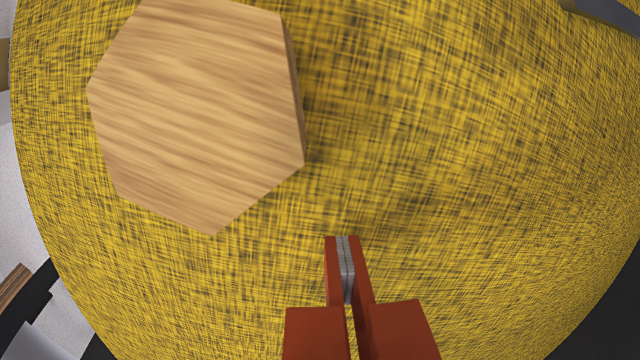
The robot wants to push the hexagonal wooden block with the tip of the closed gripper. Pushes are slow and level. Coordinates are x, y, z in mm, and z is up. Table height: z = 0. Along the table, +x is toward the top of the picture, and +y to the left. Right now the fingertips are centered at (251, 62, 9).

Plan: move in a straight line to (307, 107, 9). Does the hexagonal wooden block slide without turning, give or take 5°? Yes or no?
Yes

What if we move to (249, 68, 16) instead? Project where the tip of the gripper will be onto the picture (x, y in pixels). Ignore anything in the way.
(325, 268)
